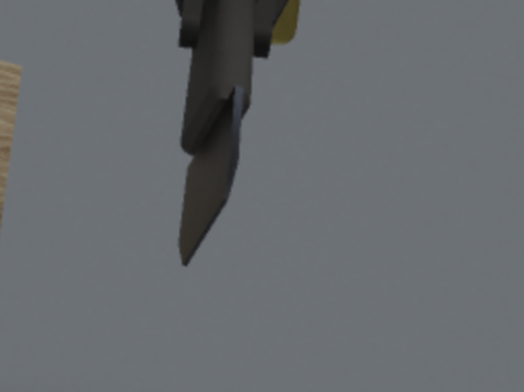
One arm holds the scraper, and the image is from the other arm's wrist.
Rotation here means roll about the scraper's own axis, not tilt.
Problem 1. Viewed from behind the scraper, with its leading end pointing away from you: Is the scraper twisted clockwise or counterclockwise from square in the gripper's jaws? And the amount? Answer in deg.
Counterclockwise, 18 degrees
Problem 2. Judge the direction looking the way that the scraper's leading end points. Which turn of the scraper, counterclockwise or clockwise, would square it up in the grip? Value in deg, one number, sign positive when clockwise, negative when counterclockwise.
18
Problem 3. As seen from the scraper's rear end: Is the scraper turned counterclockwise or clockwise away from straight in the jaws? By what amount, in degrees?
Counterclockwise, 18 degrees
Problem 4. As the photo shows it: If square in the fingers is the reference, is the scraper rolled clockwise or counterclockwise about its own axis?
Clockwise
